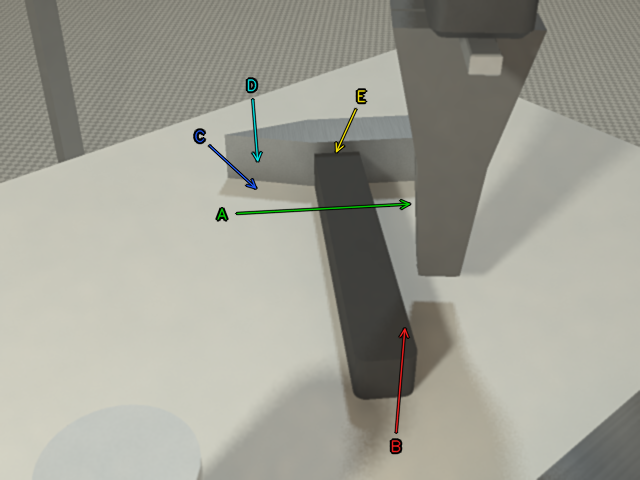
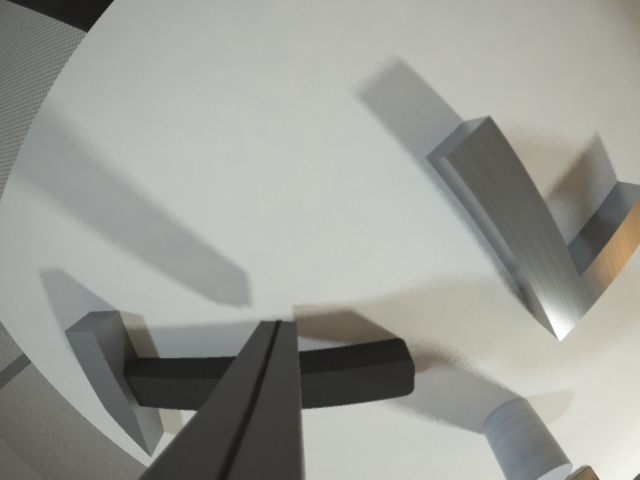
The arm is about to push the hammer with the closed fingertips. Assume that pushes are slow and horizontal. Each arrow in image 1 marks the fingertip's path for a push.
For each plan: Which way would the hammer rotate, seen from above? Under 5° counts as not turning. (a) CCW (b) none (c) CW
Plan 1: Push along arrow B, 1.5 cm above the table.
b
